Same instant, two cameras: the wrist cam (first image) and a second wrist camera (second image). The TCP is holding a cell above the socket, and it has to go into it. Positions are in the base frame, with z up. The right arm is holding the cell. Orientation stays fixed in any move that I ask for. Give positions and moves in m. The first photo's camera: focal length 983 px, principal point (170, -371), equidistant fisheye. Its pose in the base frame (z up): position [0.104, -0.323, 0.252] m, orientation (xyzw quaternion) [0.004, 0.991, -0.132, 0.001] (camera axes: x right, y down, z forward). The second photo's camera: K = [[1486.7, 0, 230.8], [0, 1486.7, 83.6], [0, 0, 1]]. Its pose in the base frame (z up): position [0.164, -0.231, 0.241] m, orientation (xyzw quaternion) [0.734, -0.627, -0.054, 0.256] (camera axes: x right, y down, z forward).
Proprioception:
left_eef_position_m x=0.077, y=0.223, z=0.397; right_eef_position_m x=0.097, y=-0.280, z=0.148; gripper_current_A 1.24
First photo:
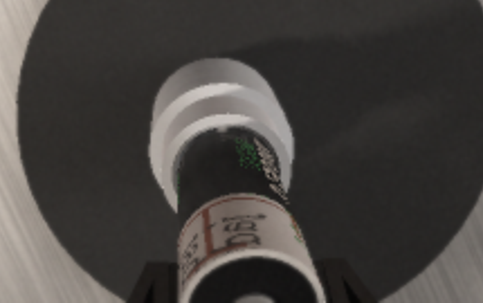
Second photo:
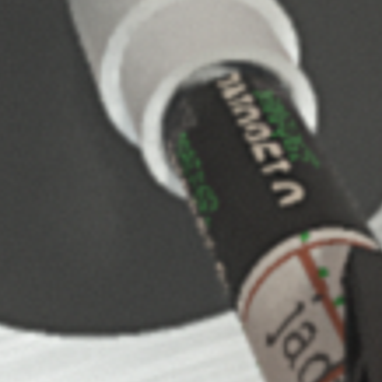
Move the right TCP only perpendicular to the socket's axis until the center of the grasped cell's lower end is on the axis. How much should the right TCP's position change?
x=0.000, y=0.000, z=0.000
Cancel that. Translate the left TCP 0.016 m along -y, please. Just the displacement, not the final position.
x=0.000, y=-0.016, z=0.000
